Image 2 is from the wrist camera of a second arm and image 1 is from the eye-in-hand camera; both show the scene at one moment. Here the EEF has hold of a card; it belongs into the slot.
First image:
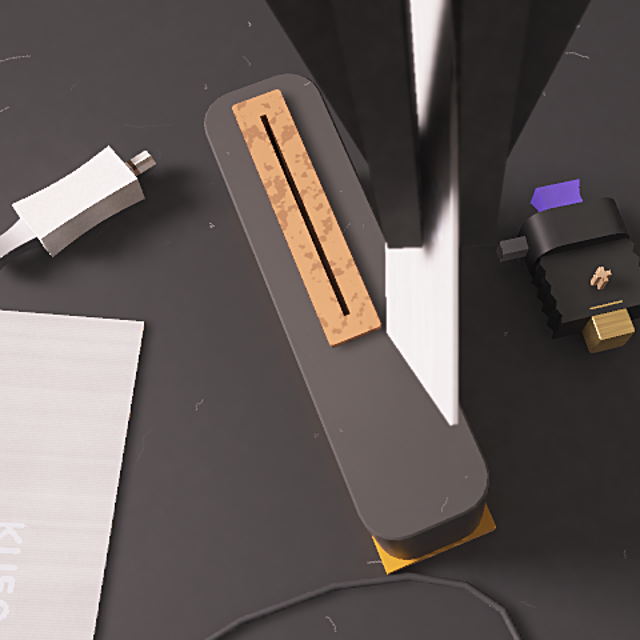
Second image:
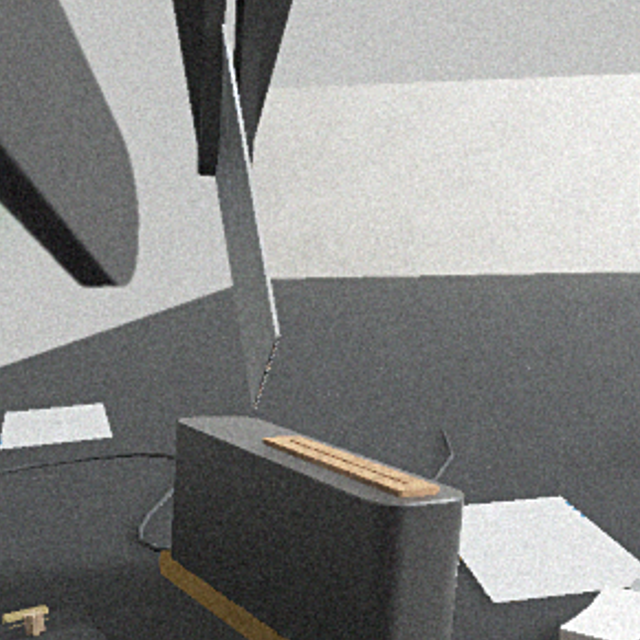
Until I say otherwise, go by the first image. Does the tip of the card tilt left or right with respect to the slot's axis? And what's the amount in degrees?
Left, 2°

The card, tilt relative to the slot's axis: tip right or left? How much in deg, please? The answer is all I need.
Left, 2°

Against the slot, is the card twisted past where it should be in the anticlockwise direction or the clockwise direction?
clockwise

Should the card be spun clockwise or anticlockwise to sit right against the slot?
anticlockwise

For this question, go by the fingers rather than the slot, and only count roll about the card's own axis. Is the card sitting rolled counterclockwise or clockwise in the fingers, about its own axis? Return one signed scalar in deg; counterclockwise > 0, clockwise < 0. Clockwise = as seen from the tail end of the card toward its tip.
-2

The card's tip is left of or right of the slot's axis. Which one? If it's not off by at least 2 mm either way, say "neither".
Right

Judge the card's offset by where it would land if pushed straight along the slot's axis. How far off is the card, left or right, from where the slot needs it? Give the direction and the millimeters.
18 mm right

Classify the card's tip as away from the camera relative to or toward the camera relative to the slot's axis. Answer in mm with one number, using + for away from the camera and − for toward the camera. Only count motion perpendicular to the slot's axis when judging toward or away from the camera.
-13

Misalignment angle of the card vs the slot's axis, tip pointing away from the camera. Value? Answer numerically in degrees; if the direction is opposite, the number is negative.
29

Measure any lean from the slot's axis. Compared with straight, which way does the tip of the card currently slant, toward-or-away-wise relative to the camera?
Away from the camera
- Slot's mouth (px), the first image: (303, 211)
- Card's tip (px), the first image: (387, 199)
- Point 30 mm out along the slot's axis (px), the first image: (277, 138)
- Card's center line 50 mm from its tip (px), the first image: (416, 192)
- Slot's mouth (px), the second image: (343, 460)
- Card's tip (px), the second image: (264, 376)
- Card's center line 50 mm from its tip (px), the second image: (236, 204)
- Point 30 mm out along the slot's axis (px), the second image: (351, 345)
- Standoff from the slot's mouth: 20 mm
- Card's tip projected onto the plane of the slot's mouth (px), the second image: (260, 451)
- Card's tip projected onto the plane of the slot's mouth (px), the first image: (393, 243)

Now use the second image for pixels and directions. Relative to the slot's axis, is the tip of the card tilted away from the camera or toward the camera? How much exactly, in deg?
Toward, 26°

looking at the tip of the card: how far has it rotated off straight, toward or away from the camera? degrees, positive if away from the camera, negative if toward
-26°
